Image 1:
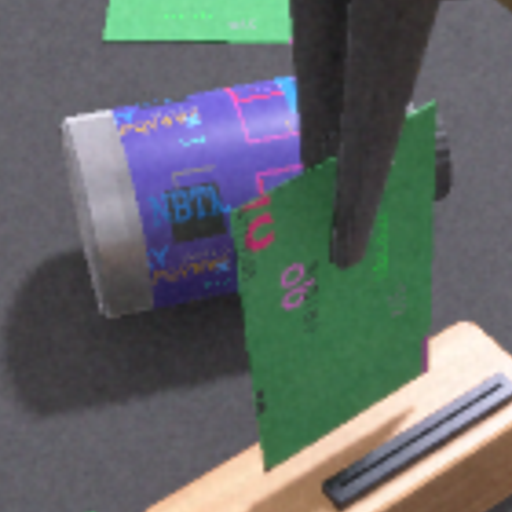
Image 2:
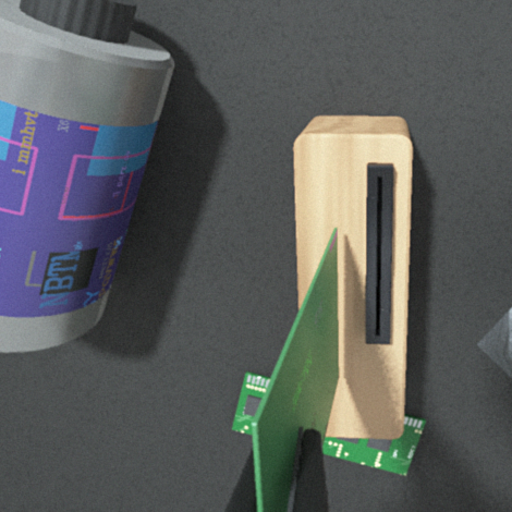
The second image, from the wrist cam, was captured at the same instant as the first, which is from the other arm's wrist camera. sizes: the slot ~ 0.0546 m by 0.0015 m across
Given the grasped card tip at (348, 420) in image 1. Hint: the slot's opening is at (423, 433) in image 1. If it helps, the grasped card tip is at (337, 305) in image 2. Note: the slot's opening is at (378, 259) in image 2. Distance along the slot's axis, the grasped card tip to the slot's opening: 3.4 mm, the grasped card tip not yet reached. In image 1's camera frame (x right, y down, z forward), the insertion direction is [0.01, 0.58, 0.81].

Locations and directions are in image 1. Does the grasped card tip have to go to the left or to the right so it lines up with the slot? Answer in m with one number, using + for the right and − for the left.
0.020
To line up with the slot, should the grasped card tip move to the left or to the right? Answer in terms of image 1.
right
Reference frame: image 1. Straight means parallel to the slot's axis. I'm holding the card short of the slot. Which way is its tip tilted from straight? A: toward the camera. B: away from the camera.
A
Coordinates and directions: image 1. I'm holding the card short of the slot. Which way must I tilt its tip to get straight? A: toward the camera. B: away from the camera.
B
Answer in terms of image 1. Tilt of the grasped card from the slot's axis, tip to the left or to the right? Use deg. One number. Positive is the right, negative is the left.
3
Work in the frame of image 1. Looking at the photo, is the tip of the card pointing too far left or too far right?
It's pointing too far right.
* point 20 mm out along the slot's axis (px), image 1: (429, 384)
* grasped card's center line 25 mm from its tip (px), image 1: (345, 355)
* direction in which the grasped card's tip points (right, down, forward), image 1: [0.06, 0.61, 0.79]
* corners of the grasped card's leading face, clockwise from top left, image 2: (334, 230), (337, 231), (339, 373), (336, 373)
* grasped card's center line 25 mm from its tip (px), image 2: (323, 350)
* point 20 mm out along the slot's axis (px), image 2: (377, 288)
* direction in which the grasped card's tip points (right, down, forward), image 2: [0.12, -0.30, 0.95]
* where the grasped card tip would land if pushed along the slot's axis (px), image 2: (337, 300)
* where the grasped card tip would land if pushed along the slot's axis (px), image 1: (348, 429)
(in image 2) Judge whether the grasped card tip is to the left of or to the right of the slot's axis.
left
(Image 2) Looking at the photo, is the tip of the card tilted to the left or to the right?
To the right.
